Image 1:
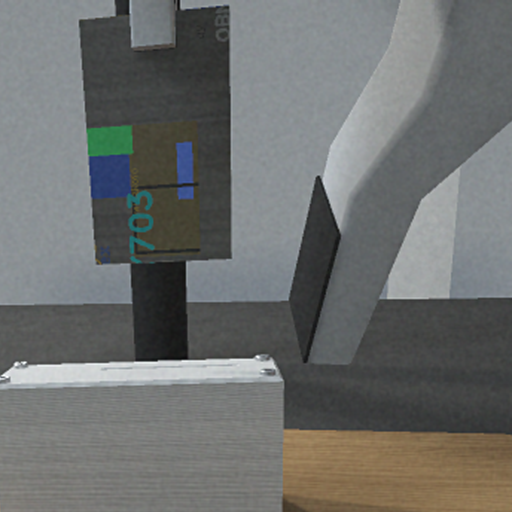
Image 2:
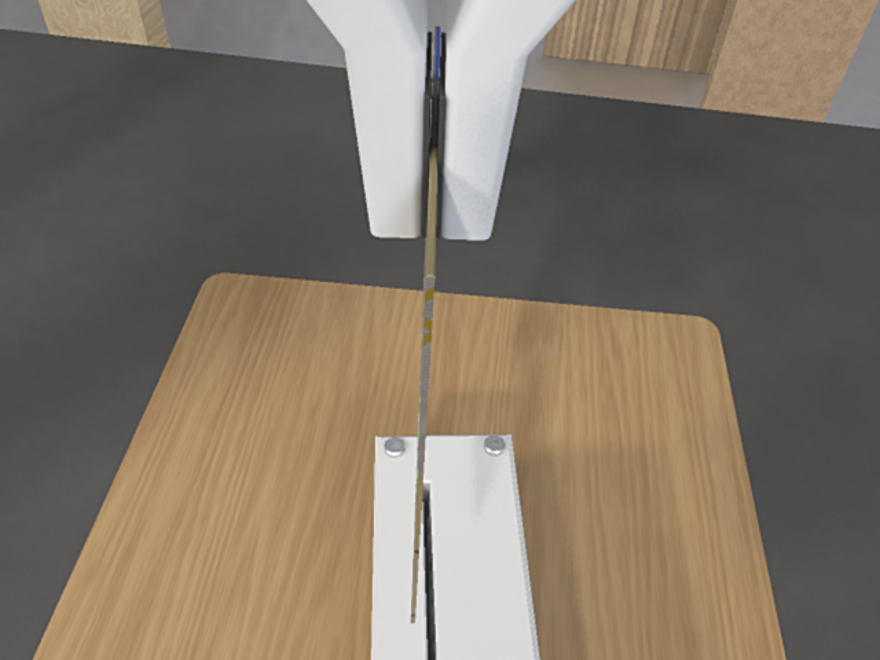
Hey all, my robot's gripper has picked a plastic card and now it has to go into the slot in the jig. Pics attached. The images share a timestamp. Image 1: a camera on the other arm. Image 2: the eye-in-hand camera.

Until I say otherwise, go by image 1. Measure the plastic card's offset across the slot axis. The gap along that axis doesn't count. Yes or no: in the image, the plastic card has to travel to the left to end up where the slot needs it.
No
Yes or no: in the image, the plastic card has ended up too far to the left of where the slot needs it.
Yes
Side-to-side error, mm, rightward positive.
-1 mm
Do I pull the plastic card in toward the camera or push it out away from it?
Pull it in toward the camera, 3 mm.
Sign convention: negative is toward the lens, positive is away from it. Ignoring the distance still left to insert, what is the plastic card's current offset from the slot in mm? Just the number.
3
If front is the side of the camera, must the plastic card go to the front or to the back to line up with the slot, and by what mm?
To the front, 3 mm.
